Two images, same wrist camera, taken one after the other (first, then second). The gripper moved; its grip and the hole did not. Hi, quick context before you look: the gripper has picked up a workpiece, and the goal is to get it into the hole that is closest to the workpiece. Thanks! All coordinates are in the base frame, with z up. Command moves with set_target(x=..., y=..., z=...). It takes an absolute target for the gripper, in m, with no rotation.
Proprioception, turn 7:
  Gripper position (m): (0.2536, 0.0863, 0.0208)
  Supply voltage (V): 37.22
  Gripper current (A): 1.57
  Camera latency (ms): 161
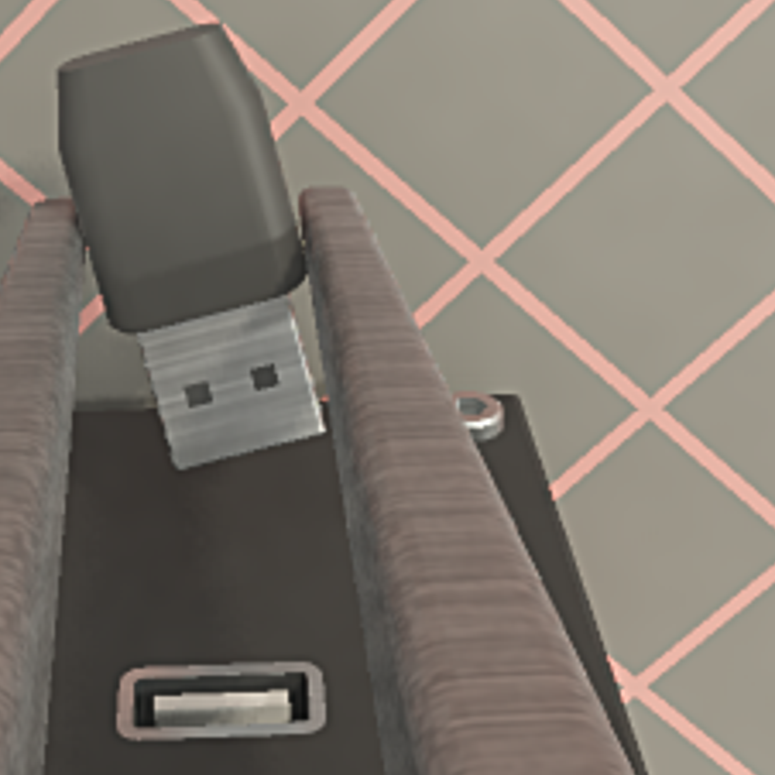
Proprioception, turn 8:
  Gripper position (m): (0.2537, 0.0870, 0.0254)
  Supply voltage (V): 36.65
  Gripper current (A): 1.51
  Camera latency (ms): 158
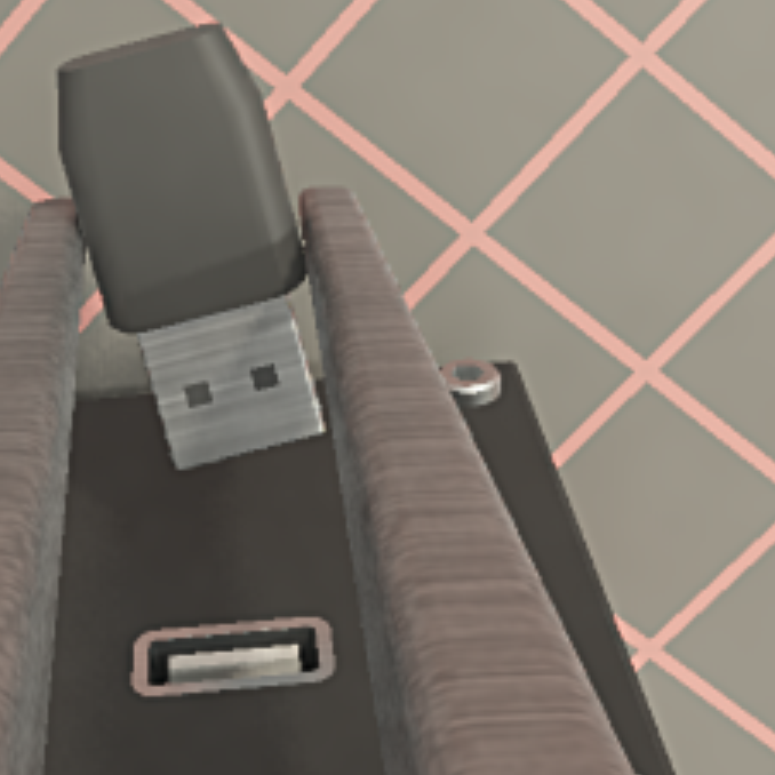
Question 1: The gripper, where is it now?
(0.2537, 0.0870, 0.0254)
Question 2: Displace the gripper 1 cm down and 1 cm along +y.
set_target(x=0.2537, y=0.0970, z=0.0154)
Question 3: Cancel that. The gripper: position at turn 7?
(0.2536, 0.0863, 0.0208)
